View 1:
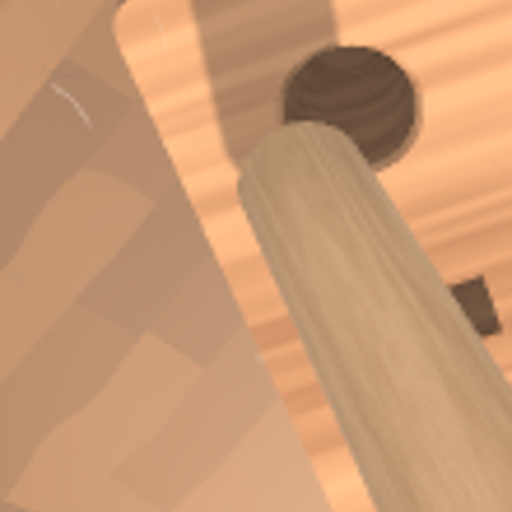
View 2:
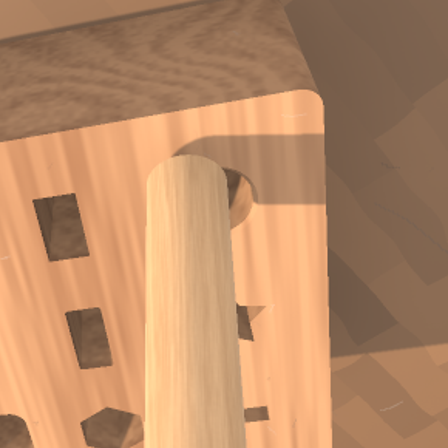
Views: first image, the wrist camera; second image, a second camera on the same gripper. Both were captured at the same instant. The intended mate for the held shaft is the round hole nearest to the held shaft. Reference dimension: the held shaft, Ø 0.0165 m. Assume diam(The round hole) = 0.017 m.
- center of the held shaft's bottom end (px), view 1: (302, 182)
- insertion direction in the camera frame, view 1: [-0.10, -0.46, 0.88]
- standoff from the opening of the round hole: 4.1 mm
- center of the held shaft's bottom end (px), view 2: (186, 184)

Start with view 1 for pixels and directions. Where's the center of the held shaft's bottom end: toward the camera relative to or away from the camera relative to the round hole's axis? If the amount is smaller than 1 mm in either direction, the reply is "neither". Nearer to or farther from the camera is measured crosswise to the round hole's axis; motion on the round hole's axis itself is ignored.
away

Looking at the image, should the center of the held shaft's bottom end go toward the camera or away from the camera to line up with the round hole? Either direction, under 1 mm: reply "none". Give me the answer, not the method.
toward
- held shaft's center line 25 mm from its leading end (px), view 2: (189, 275)
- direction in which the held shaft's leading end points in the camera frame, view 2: [0.08, -0.78, 0.62]

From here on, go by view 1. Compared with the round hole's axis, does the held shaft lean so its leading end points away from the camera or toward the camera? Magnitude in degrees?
1 degree toward
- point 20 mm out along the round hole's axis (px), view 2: (224, 259)
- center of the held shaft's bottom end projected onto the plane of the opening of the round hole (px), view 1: (301, 168)
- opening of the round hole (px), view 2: (214, 204)

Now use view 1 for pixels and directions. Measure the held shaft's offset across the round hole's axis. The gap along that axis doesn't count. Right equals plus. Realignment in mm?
7.1 mm

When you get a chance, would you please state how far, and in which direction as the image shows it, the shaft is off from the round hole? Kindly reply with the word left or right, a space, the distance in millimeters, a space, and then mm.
left 7.1 mm
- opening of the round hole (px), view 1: (351, 111)
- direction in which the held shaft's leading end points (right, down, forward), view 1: [-0.29, -0.45, 0.84]
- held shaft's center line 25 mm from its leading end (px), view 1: (352, 275)

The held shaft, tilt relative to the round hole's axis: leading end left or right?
left

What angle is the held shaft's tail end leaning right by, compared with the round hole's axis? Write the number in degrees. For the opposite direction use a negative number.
11
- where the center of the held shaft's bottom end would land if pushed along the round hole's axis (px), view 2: (185, 174)
